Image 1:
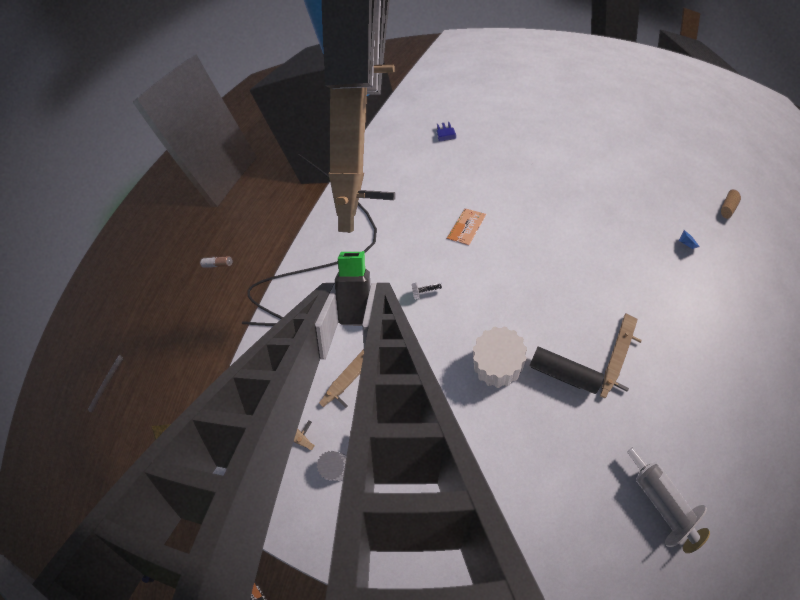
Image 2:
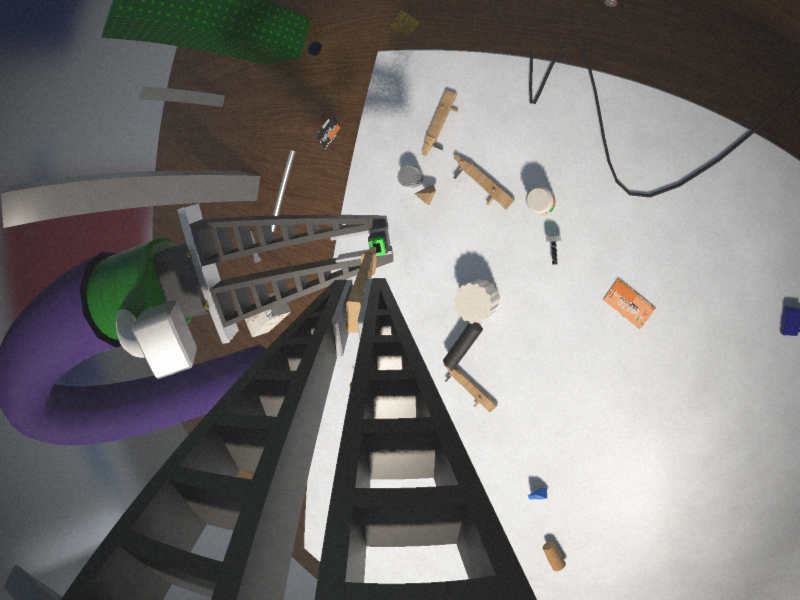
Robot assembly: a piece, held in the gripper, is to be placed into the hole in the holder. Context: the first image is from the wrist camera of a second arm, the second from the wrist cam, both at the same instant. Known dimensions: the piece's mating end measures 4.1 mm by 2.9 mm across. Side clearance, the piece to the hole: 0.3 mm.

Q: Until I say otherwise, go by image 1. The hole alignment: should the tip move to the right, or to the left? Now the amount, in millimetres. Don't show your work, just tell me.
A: Right, 1 mm

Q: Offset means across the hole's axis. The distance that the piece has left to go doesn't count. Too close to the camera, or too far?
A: Too close.

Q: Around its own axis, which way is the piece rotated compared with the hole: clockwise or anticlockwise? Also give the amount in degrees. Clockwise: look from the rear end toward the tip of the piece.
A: Can't tell exactly from this view: somewhere between 19.0 degrees clockwise and 10.0 degrees anticlockwise. A closer look or another angle would help.

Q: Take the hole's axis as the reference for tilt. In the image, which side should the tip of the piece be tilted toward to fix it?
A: Right

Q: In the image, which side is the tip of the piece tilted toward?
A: Left

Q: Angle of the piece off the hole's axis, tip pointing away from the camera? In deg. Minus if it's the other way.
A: +0.7

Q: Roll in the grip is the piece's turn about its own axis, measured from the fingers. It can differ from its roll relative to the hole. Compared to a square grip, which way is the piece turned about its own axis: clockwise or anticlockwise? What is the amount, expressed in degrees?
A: Hard to tell from this view: probably between 22.0 degrees clockwise and 7.0 degrees anticlockwise. I'd look again from closer, or from another side.
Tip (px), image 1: [346, 231]
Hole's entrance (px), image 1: [351, 254]
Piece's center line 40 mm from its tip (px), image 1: [348, 99]
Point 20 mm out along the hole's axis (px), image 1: [348, 192]
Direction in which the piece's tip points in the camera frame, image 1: [-0.05, 0.89, 0.45]
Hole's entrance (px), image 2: [377, 248]
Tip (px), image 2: [372, 251]
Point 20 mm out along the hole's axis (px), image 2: [373, 259]
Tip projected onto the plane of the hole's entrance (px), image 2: [374, 246]
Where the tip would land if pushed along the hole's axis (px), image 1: [347, 256]

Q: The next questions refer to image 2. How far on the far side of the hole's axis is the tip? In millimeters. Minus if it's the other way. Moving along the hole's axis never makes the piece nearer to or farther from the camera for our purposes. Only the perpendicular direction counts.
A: 0

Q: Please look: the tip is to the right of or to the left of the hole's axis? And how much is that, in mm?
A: Left, 2 mm

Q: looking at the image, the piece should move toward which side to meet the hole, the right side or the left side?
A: the right side

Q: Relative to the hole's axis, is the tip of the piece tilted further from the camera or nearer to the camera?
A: Nearer

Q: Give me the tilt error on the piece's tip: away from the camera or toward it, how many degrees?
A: Toward the camera, 2.5°
